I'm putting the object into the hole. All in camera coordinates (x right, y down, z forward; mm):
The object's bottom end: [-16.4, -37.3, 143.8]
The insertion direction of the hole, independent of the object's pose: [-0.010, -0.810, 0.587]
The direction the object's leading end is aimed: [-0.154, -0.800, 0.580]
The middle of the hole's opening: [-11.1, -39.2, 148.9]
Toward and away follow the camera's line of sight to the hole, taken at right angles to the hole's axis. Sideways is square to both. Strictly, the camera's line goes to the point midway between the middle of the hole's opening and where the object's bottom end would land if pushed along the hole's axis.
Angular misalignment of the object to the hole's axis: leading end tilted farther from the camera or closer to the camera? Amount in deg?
1 degree farther
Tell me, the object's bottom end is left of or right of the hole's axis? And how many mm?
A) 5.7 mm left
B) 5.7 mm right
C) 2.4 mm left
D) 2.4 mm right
A
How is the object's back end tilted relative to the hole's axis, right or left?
right
